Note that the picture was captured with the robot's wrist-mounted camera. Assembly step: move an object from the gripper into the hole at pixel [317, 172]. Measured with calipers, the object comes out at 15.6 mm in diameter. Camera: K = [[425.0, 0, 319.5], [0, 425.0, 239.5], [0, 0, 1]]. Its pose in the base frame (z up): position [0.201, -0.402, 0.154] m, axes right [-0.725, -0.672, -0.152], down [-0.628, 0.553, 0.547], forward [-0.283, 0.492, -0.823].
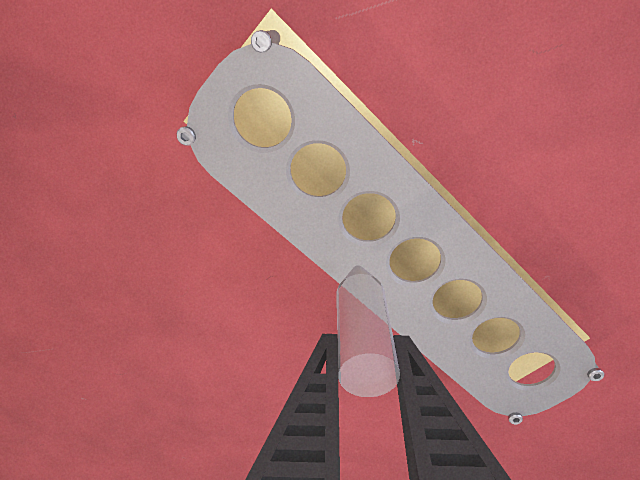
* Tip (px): [357, 270]
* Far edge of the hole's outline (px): [317, 198]
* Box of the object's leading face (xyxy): [352, 265, 363, 274]
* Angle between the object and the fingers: 5.0°
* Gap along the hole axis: 8.2 mm
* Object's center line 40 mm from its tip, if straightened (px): [361, 348]
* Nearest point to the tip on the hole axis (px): [316, 180]
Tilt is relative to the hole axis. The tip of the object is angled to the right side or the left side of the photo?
It is angled to the left side.
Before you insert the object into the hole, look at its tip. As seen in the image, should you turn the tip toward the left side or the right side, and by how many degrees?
The right side, 2.2 degrees
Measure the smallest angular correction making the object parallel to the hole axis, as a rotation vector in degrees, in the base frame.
[0, 3, 0]
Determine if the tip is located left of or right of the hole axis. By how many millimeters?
Right, 15.2 mm
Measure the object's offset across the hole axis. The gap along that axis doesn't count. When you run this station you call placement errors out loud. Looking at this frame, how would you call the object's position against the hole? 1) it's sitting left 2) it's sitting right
2
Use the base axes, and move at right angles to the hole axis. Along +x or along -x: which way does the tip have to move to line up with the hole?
+x
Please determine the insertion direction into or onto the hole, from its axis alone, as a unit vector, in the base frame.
[0.00, 0.14, -0.99]
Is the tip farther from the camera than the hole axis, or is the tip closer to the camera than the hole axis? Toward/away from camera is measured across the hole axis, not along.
Farther
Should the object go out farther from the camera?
No
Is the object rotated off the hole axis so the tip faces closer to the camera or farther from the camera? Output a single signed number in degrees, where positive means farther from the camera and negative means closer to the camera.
-1.7
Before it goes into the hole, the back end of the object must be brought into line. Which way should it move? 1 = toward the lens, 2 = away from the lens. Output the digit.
1
